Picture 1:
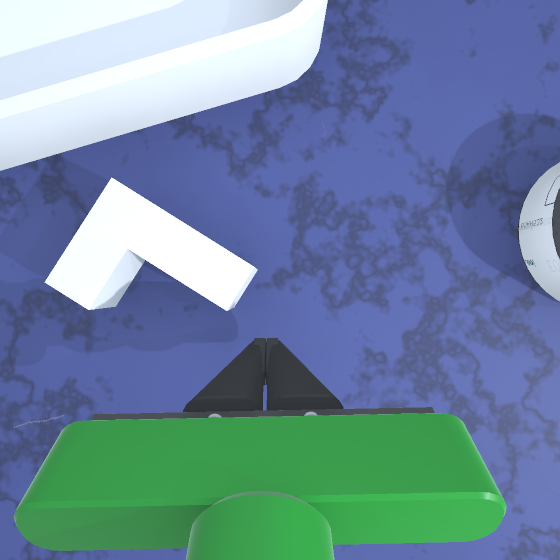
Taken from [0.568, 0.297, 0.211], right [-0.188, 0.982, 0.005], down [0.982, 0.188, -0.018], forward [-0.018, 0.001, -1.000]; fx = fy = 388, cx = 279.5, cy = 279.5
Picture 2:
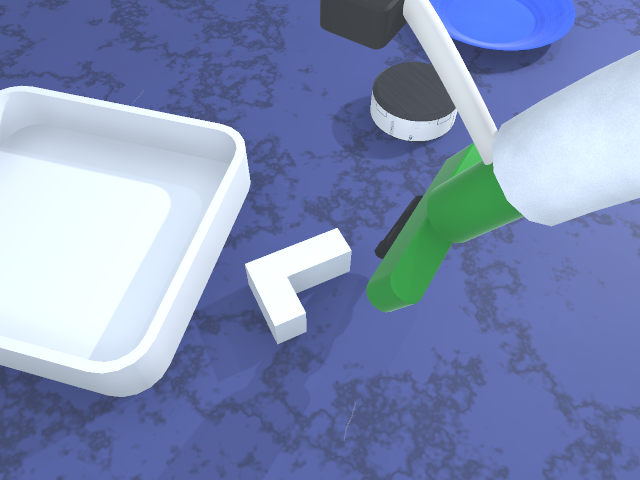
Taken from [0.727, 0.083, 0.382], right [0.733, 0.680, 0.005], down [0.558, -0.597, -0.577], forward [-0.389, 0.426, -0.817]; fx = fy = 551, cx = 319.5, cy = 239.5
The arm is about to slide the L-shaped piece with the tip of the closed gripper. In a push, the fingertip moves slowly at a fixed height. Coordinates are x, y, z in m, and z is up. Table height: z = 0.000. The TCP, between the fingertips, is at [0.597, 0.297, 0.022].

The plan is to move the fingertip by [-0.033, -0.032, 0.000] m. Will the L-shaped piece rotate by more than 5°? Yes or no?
Yes

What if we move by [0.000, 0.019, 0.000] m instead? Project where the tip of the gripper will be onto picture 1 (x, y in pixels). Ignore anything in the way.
[305, 352]

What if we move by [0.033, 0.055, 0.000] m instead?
[365, 433]
